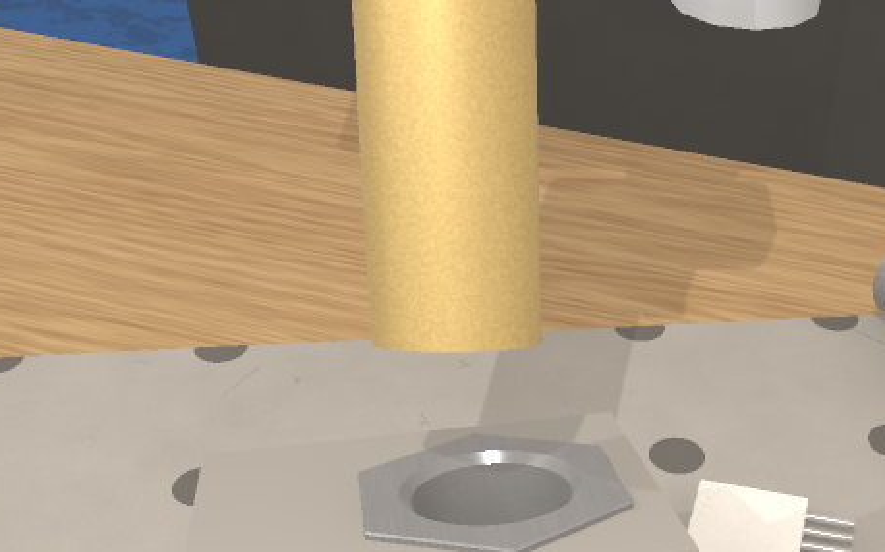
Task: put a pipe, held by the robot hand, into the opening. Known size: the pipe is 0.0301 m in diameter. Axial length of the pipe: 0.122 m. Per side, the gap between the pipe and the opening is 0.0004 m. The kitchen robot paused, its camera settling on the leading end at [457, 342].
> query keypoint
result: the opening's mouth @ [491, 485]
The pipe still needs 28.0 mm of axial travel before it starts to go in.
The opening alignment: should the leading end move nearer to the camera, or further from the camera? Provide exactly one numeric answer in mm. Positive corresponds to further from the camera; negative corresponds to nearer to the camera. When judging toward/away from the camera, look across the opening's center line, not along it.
-1

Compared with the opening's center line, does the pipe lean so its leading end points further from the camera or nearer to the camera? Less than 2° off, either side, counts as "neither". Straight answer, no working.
nearer

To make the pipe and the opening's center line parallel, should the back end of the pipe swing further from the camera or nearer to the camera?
nearer
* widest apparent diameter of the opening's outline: 163 px
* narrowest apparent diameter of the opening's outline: 66 px
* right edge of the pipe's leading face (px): [541, 341]
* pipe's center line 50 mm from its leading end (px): [445, 39]
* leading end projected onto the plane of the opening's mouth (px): [470, 485]
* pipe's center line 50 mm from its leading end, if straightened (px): [429, 37]
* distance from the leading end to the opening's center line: 4 mm
